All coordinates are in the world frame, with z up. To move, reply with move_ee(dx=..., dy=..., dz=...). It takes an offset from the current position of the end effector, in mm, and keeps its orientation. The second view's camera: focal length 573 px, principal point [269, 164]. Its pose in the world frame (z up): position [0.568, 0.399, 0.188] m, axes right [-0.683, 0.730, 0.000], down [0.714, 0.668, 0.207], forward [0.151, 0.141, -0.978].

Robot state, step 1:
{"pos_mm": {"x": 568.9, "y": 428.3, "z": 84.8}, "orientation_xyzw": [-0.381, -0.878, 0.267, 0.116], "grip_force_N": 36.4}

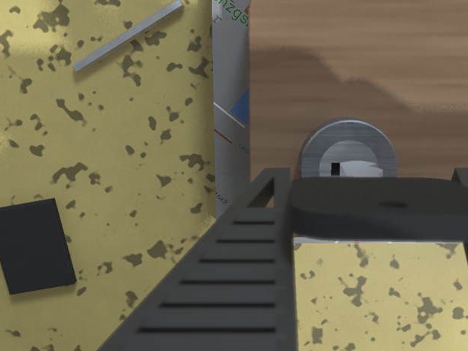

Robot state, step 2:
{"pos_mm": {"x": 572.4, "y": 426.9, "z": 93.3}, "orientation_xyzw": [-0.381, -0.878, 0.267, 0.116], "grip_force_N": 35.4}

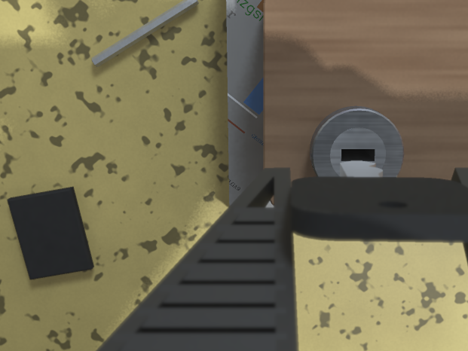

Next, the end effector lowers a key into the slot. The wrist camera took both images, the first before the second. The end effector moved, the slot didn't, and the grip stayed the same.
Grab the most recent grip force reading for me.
35.4 N

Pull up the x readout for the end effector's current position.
572.4

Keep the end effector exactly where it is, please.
move_ee(dx=0.0, dy=0.0, dz=0.0)
